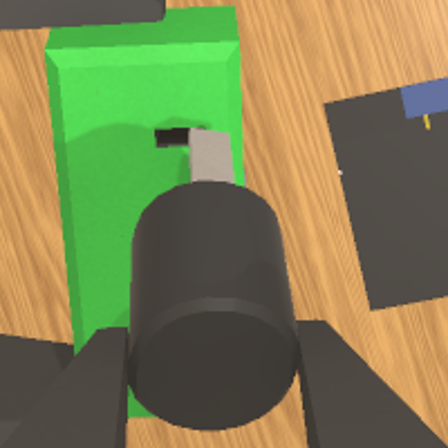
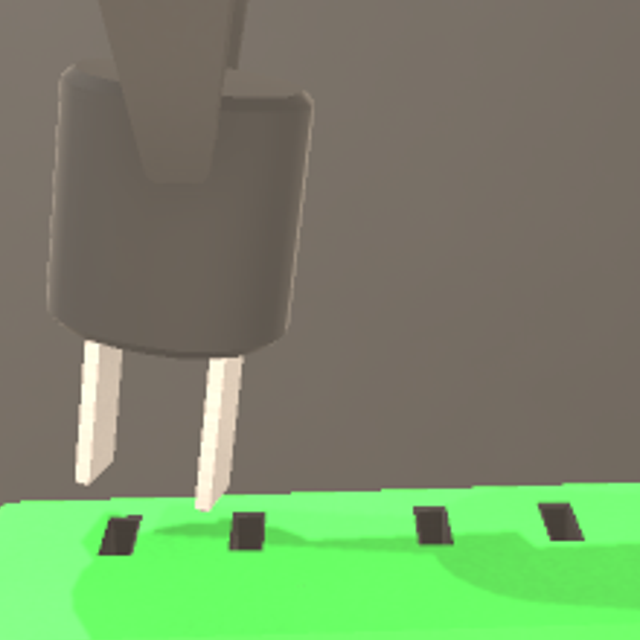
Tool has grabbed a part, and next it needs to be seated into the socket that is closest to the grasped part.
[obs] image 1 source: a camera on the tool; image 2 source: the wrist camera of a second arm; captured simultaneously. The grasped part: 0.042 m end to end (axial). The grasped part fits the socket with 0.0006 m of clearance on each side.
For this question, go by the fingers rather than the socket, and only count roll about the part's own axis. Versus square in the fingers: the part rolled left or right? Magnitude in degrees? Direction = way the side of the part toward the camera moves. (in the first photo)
14 deg right
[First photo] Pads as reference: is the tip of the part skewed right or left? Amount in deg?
1 deg left
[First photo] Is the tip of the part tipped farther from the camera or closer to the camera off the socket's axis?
closer
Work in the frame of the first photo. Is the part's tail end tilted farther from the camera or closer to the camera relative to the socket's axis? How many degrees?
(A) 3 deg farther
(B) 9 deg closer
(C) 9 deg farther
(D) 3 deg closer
C
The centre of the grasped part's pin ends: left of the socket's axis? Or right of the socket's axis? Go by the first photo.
right
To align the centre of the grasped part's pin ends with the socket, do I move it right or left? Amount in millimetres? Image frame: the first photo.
2.9 mm left
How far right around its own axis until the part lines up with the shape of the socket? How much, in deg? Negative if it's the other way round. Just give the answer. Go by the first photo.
-14
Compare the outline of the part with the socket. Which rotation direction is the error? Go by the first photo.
Clockwise
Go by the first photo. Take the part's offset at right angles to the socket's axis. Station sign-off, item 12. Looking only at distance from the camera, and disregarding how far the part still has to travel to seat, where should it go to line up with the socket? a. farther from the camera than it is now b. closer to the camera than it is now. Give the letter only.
a
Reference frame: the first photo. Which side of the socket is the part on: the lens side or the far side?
the lens side
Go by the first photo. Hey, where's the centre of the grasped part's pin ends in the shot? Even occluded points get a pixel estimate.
(200, 164)
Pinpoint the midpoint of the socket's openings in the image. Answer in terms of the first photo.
(182, 171)
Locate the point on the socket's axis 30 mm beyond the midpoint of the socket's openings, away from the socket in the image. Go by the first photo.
(182, 281)
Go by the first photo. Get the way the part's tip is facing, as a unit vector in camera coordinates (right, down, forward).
[-0.02, -0.48, 0.88]
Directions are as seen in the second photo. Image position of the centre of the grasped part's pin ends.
(152, 487)
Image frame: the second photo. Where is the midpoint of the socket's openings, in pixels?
(184, 532)
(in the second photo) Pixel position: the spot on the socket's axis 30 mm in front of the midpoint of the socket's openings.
(163, 244)
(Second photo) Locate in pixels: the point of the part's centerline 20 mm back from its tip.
(169, 299)
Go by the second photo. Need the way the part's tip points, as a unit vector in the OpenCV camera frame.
[-0.12, 0.96, 0.27]
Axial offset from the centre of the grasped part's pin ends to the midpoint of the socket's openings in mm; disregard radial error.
3.6 mm
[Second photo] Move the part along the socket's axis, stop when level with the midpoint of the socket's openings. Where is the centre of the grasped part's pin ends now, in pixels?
(155, 519)
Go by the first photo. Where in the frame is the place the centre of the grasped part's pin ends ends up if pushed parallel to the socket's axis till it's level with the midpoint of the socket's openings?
(199, 153)
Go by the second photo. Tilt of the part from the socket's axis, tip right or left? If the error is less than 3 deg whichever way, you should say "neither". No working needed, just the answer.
left
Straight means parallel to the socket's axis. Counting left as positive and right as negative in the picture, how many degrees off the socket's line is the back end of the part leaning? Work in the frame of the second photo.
-9°
